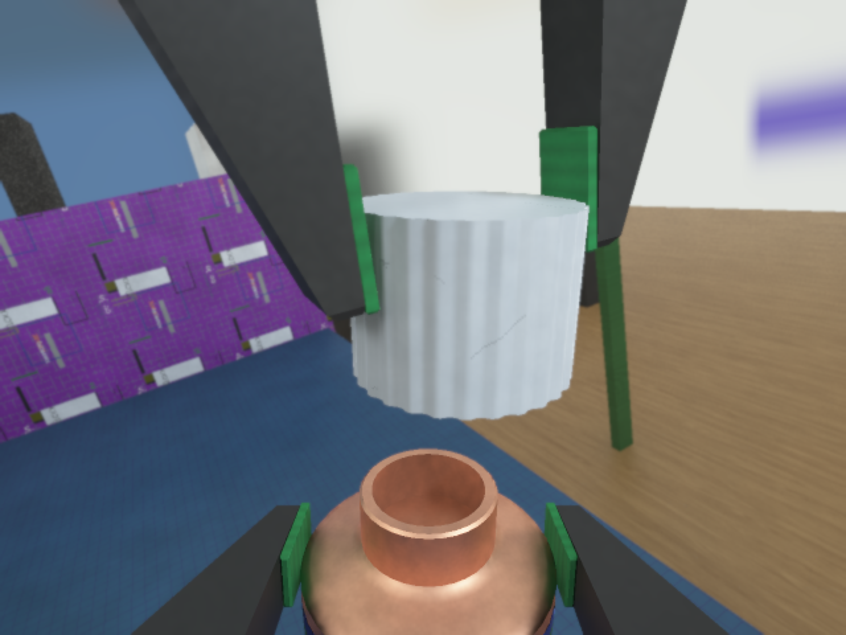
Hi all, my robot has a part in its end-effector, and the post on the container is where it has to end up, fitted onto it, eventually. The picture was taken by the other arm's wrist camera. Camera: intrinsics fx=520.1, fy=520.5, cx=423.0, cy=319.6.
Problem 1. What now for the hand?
Shift the part 4.5 mm left and 6.1 mm away from the camera. Then push it straight on.
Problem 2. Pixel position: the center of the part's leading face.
(460, 365)
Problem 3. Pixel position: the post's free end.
(428, 486)
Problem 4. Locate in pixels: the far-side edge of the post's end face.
(430, 449)
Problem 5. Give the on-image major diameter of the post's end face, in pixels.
133 px
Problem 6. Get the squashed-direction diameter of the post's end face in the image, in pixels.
85 px
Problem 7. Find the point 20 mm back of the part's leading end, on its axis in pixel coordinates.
(464, 216)
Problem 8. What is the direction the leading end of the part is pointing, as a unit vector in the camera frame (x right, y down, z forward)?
[0.00, 0.94, 0.33]
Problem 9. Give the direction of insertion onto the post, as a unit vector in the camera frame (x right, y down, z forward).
[0.00, 0.94, 0.33]
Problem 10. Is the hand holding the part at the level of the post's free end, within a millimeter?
No
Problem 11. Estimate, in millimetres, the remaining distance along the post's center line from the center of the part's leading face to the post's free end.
24.3 mm
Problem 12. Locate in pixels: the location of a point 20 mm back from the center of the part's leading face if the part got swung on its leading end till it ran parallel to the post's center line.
(464, 216)
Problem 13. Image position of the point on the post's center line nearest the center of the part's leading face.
(428, 347)
